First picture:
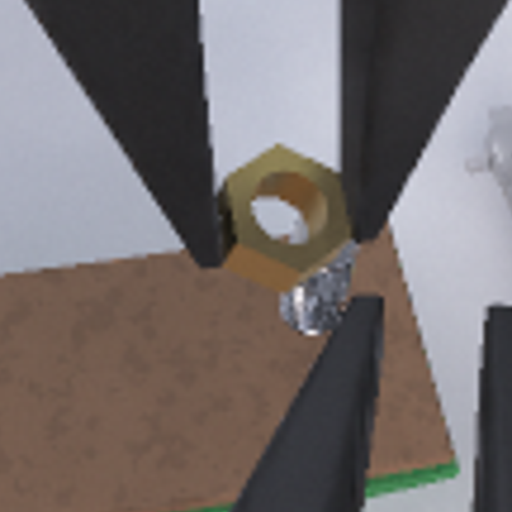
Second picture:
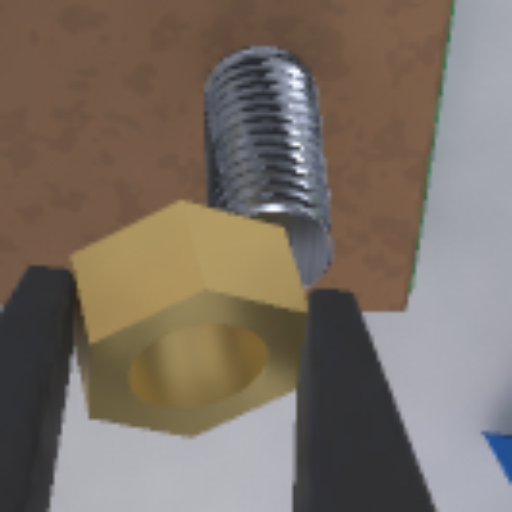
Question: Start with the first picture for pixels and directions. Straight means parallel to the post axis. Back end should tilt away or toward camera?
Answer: away
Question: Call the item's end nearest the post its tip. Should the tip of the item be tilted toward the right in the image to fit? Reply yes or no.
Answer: yes
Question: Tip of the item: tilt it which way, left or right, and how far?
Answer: 13° to the right
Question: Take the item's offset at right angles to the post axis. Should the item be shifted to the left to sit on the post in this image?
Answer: No
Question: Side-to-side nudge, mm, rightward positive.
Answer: 9 mm
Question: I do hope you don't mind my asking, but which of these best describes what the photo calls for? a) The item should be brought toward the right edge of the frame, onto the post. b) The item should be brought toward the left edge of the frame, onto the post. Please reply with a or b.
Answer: a
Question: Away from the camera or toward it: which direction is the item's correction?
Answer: Away from the camera.
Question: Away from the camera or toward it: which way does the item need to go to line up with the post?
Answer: away
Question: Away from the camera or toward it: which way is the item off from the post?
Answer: toward
